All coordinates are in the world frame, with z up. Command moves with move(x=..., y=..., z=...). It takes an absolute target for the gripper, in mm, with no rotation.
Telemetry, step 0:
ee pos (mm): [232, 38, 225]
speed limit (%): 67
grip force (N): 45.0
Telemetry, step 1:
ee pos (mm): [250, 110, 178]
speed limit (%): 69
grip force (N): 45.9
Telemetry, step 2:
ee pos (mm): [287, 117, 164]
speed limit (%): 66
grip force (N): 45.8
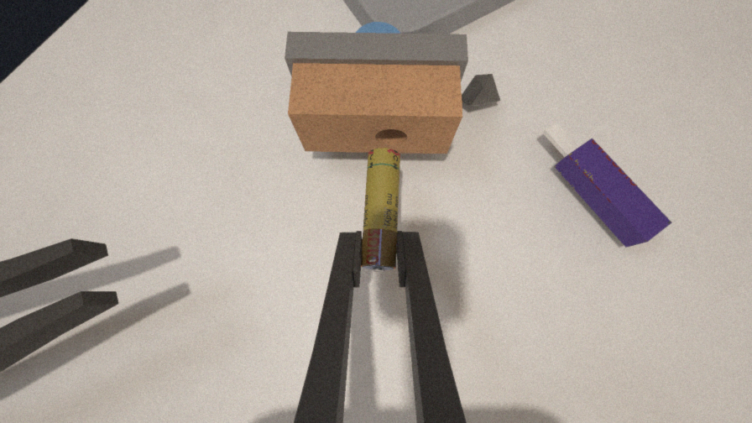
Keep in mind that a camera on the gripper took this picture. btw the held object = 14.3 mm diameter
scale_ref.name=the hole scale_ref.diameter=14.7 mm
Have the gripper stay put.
move(x=287, y=117, z=164)
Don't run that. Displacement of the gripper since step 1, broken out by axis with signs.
[37, 7, -14]
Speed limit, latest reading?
66%
